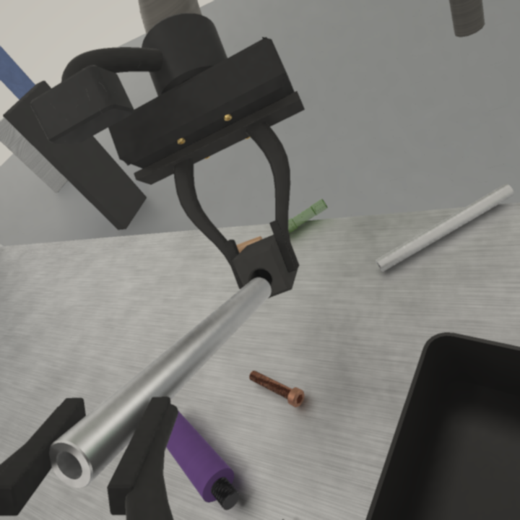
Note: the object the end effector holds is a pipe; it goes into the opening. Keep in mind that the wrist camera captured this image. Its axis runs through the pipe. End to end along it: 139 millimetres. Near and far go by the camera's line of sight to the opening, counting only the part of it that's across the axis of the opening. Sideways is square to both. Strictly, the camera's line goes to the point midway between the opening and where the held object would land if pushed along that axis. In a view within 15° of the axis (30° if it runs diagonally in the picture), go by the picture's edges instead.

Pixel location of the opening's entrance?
(261, 279)

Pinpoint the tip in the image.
(259, 289)

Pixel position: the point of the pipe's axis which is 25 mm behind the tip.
(243, 304)

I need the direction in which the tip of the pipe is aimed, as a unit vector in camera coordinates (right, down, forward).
[0.33, -0.24, 0.91]

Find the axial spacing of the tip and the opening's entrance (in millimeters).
27.8

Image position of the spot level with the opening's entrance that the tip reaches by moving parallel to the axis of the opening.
(267, 275)

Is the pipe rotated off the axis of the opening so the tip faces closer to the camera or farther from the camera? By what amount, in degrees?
6 deg closer

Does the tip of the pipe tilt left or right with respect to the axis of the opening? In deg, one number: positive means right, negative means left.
8

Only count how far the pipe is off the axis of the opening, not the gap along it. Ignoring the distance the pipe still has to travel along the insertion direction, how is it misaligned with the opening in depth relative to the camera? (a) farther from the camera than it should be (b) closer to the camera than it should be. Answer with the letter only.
b

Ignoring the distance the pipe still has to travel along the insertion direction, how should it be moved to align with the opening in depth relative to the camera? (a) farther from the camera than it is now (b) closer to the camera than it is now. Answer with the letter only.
a

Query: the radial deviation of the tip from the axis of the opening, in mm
4.8
